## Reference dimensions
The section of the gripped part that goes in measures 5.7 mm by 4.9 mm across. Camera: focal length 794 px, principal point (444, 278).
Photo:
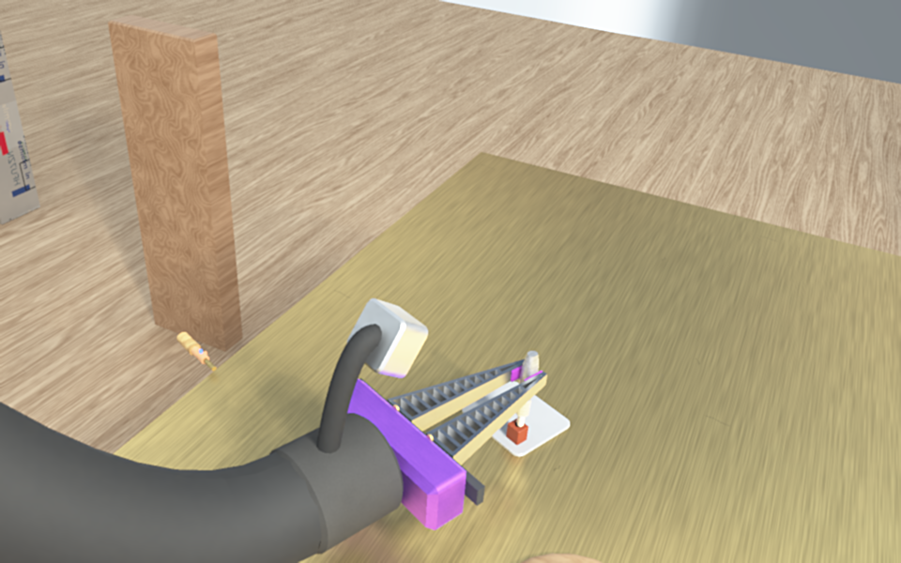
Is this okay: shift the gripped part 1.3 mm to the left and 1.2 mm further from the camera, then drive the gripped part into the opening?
Yes. It's already straight, so go ahead.
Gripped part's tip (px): (520, 425)
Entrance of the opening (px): (518, 424)
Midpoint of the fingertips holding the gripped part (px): (535, 371)
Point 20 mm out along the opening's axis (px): (521, 404)
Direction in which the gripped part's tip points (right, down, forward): [-0.08, 0.84, 0.53]
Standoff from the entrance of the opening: 1.0 mm
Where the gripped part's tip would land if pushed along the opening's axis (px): (519, 426)
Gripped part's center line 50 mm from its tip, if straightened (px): (528, 372)
